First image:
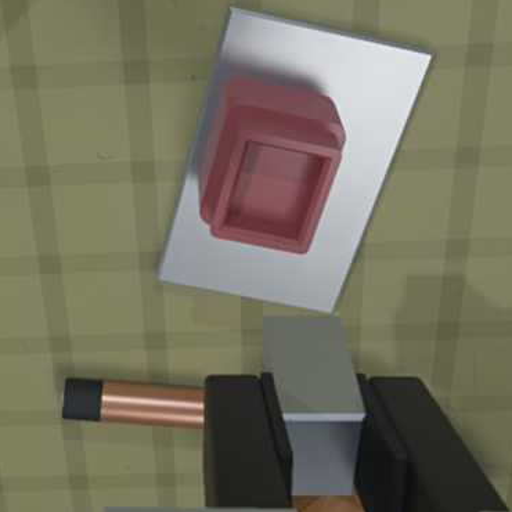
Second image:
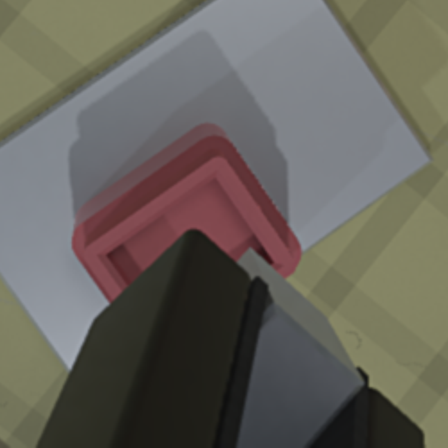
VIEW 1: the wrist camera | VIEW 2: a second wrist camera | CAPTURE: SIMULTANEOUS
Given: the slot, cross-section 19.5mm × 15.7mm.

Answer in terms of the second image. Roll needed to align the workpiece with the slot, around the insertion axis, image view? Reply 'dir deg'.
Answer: cw 13

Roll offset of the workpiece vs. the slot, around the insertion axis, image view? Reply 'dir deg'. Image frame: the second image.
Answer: ccw 13

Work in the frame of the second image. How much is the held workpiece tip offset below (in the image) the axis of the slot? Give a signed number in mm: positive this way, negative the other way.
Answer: -3

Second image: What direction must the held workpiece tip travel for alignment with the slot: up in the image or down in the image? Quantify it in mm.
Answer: 3 mm down

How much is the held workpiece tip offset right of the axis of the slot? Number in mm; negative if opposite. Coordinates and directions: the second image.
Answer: 3
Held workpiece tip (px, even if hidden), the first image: (297, 351)
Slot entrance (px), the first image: (274, 195)
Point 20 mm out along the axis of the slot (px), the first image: (284, 249)
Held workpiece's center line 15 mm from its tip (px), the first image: (310, 416)
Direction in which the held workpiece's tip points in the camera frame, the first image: [0.01, -0.49, 0.87]
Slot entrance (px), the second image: (191, 260)
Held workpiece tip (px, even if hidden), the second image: (240, 333)
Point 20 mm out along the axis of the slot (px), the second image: (200, 297)
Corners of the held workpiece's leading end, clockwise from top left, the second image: (249, 254), (317, 315), (230, 413), (161, 351)
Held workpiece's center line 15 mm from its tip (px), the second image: (254, 378)
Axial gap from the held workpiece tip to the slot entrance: 45 mm
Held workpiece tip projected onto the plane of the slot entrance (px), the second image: (210, 241)
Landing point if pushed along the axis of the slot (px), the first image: (272, 211)

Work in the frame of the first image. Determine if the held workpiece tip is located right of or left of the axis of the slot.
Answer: Left

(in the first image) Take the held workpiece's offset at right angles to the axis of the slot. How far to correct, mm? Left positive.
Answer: -1 mm
